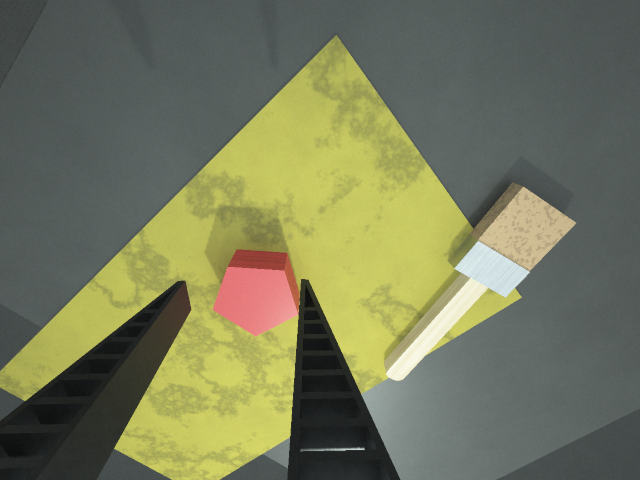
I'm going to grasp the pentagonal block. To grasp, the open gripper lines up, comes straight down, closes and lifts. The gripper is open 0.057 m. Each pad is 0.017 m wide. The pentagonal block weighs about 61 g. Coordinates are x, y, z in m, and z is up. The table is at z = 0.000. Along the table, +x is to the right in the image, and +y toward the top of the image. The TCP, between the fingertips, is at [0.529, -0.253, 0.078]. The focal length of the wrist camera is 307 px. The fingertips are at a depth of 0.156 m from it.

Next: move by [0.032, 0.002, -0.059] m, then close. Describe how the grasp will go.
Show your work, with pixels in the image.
Open fingertips: [266, 242] and [350, 242]
Their height above the table: 0.019 m
Way in: clear.
Between the pads: nothing. They close 0.007 m to the side of it.
Answer: The fingers miss it, and close on air.
